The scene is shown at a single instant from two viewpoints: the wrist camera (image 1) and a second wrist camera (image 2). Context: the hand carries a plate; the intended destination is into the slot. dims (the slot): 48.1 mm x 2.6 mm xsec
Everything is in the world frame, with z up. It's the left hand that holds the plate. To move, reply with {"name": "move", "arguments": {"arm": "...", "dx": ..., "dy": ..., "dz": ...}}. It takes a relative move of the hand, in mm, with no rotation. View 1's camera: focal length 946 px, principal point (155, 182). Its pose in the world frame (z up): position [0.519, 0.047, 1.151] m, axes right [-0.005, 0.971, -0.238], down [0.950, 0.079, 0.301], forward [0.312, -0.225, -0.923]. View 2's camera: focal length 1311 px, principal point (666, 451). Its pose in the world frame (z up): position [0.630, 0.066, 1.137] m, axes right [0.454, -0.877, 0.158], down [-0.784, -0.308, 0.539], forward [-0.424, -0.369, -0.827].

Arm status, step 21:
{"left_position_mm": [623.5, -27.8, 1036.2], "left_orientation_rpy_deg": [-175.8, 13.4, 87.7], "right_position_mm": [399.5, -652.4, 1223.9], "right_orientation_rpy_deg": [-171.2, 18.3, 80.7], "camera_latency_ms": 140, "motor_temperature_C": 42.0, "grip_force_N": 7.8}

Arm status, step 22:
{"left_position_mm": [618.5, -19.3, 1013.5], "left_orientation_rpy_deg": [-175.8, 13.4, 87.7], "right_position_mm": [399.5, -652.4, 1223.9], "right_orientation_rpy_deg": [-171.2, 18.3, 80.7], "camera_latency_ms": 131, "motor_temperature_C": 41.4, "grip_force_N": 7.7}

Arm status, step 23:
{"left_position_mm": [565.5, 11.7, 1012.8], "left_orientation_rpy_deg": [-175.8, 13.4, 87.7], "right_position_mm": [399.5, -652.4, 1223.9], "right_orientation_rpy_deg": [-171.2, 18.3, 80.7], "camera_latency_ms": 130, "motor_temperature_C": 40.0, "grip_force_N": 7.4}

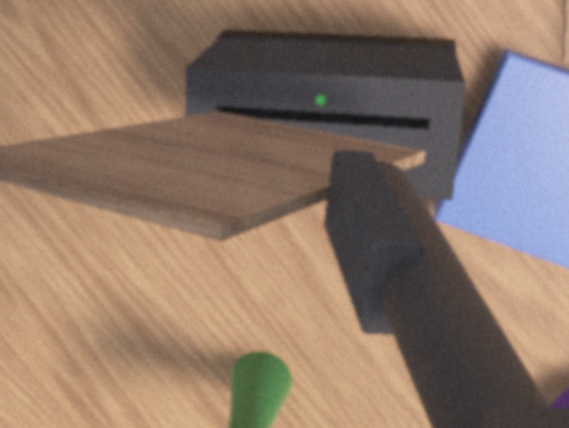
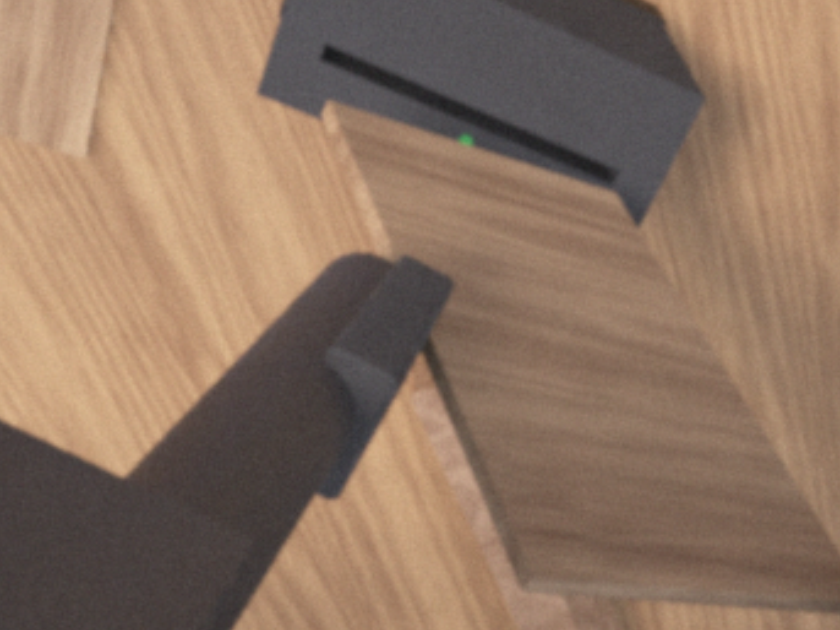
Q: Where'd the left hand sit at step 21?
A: [623.5, -27.8, 1036.2]
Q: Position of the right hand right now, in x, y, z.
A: [399.5, -652.4, 1223.9]
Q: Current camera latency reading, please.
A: 130 ms
